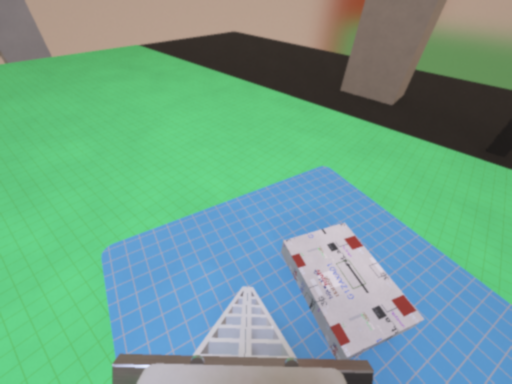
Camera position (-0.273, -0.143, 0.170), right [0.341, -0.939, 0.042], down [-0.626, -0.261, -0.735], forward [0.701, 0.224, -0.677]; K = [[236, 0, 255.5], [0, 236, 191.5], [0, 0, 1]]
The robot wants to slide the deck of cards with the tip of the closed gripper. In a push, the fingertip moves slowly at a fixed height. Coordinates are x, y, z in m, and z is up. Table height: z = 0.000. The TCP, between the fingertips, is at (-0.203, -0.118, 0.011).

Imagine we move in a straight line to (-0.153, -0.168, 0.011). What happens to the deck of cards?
It slides, and turns clockwise by about 25° (seen from above).
